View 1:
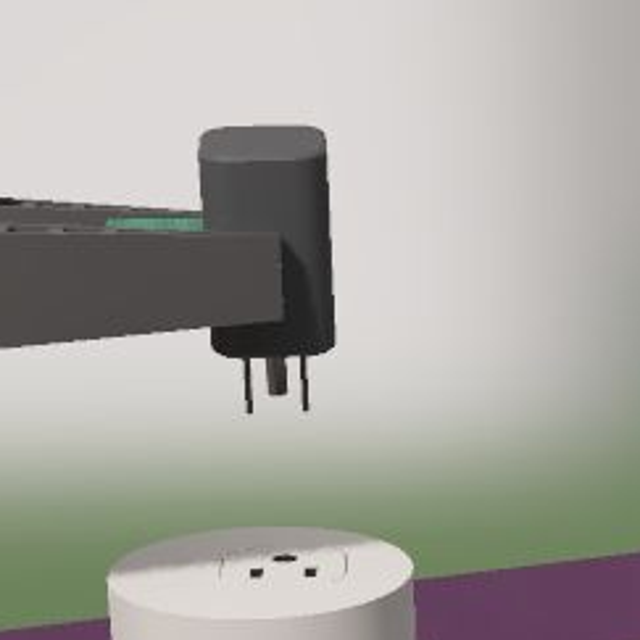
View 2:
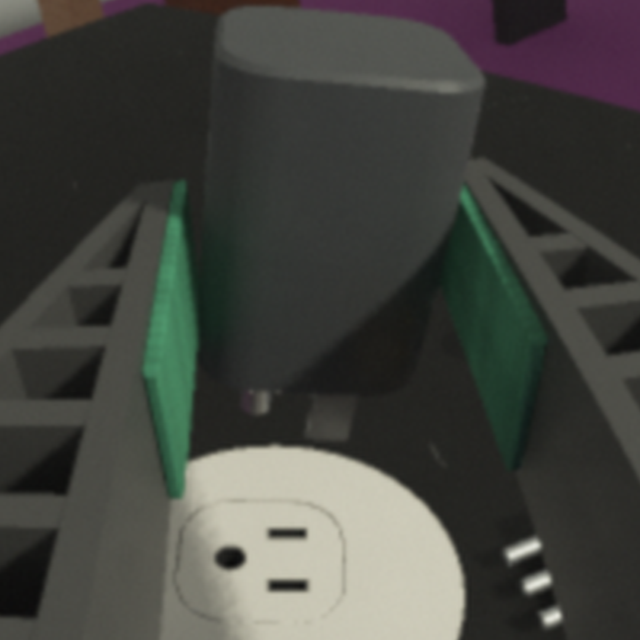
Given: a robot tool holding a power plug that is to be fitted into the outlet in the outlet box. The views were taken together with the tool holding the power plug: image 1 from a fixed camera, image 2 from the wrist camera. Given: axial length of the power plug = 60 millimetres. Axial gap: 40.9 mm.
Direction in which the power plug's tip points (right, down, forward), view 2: [-0.07, 0.88, 0.47]
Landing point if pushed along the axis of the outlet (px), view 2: (283, 556)
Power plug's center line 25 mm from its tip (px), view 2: (312, 279)
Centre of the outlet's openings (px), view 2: (260, 558)
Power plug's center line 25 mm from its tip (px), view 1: (271, 296)

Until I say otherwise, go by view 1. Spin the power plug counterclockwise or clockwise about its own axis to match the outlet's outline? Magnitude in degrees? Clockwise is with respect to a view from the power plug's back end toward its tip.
Clockwise, 1.7°
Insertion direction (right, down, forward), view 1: [0.00, 0.92, 0.38]
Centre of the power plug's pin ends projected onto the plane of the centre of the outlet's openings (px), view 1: (285, 571)
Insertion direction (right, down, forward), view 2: [0.02, 0.89, 0.46]
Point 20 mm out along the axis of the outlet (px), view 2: (262, 494)
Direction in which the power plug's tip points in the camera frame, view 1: [0.00, 0.89, 0.46]
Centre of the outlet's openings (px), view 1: (284, 566)
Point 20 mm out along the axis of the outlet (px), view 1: (280, 485)

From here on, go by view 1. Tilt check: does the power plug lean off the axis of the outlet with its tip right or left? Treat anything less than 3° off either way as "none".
none

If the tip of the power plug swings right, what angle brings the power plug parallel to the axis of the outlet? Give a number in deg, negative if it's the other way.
-0.6

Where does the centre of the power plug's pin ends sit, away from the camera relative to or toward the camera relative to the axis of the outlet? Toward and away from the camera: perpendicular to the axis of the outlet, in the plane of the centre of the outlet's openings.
Toward

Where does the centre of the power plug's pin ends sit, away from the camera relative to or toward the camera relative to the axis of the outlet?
Toward
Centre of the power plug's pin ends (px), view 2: (291, 408)
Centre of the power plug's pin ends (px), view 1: (277, 402)

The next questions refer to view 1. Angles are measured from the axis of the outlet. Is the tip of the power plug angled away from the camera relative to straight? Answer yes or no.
yes

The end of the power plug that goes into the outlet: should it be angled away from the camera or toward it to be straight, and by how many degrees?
Toward the camera, 5.1°

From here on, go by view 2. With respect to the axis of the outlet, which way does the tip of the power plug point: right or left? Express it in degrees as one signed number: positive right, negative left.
-5.1

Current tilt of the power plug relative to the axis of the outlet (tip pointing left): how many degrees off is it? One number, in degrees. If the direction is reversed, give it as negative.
5.1
